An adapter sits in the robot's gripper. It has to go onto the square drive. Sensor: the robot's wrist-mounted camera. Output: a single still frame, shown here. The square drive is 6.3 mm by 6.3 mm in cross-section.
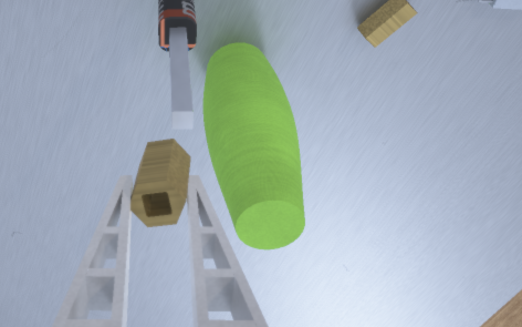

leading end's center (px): [165, 159]
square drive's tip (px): [182, 120]
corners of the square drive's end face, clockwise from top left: [171, 111], [193, 111], [192, 129], [171, 129]
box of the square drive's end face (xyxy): [171, 111, 193, 129]
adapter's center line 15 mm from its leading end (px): [160, 187]
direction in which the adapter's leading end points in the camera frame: [0.13, -0.46, 0.88]
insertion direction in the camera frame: [0.02, -0.61, 0.80]
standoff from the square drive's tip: 12.4 mm
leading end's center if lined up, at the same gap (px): [183, 145]
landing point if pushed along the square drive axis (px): [164, 134]

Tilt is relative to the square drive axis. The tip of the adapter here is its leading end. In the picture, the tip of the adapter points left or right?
right

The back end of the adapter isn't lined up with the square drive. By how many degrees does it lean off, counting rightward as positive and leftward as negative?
-5°

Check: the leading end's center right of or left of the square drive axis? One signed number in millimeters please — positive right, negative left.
-5.4

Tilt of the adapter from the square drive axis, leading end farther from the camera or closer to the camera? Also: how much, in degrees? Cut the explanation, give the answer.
10° farther

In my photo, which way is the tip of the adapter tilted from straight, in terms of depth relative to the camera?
Away from the camera

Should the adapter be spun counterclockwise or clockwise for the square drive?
Clockwise

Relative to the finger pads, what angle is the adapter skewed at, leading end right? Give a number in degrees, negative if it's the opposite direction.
6

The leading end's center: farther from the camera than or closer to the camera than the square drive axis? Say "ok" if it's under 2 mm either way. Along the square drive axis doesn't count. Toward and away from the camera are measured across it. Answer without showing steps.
farther

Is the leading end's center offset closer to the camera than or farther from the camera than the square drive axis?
farther
